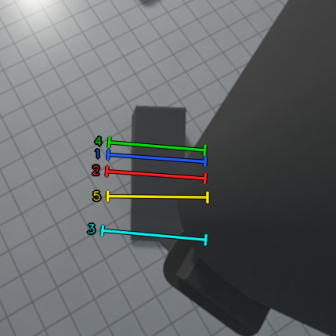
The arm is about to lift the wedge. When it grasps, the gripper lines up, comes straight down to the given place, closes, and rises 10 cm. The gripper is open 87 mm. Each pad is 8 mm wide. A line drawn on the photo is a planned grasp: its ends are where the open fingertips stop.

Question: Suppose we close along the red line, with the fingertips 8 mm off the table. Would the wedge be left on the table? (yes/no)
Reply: no
